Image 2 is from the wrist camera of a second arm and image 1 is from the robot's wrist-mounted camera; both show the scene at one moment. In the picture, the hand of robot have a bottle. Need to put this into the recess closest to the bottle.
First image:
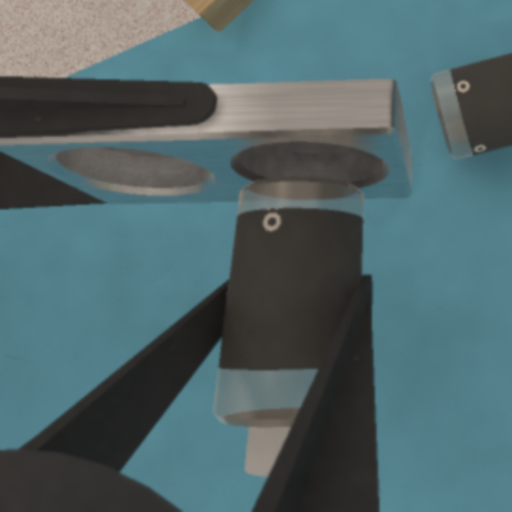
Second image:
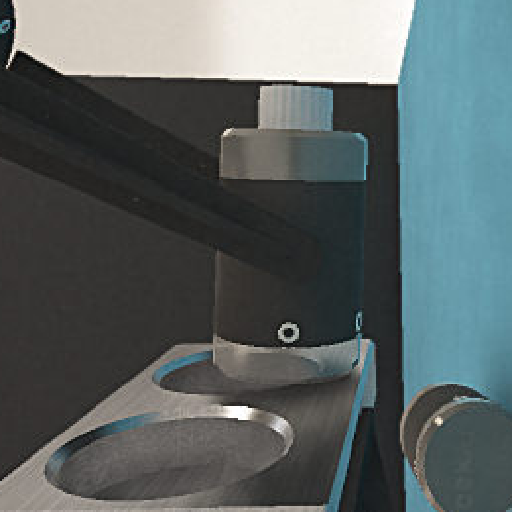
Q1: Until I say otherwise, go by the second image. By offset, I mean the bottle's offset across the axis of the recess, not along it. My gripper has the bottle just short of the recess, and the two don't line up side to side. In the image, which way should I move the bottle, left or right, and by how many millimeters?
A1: Left, 13 mm

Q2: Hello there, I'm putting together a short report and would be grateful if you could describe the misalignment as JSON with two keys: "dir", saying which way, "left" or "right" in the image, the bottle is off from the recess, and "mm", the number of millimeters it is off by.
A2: {"dir": "right", "mm": 13}

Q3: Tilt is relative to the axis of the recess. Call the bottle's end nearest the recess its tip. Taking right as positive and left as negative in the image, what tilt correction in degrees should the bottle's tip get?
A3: 4°

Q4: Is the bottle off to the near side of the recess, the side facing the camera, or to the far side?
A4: near
